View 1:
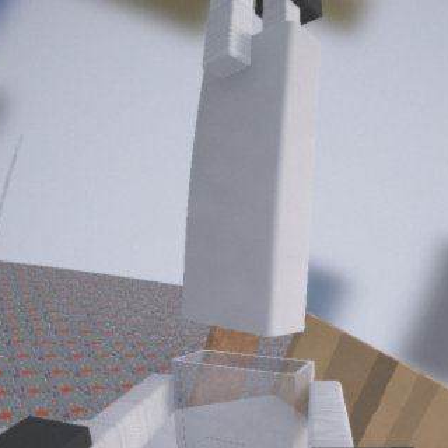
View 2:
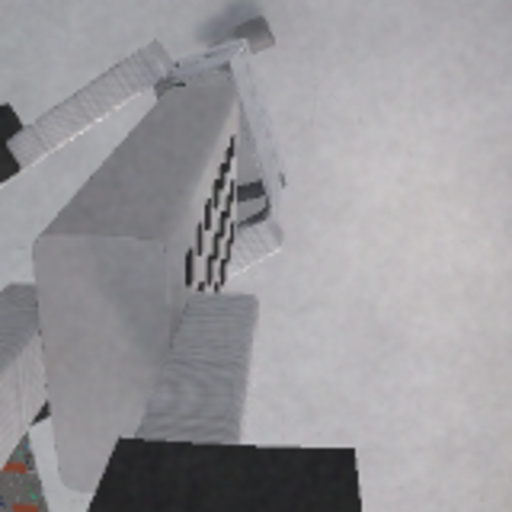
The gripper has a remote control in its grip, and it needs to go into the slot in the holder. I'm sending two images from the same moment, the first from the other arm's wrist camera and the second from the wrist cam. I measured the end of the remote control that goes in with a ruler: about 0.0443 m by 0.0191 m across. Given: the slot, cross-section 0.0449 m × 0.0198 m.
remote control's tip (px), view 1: (239, 324)
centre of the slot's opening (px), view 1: (242, 360)
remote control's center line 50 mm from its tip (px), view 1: (246, 180)
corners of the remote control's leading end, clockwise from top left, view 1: (179, 318), (217, 314), (307, 330), (269, 337)
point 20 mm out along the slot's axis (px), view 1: (242, 305)
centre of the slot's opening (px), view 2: (216, 154)
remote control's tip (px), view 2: (201, 169)
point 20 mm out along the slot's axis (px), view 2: (209, 171)
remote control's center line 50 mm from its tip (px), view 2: (170, 238)
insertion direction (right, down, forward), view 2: [0.05, -0.27, 0.96]
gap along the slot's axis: 13.7 mm
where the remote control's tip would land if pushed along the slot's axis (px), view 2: (207, 157)
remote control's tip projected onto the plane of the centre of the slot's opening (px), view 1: (238, 362)

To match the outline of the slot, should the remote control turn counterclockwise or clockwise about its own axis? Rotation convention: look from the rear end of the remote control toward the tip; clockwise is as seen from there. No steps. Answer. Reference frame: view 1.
counterclockwise

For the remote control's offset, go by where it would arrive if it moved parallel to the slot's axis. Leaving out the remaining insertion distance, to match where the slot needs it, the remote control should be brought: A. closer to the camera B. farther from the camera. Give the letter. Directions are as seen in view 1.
B

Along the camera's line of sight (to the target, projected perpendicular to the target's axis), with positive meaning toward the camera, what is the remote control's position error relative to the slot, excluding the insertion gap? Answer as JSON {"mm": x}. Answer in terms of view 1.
{"mm": 2.7}

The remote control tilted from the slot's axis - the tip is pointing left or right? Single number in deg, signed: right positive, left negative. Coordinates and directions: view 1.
-1

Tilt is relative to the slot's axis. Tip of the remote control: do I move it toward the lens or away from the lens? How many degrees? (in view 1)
Toward the lens, 3°

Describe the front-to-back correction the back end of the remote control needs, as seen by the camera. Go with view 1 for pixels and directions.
Leaning away from the camera

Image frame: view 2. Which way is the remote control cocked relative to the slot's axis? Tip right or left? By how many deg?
right, 1 deg

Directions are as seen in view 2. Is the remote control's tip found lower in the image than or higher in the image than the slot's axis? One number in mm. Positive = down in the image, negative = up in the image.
1.0
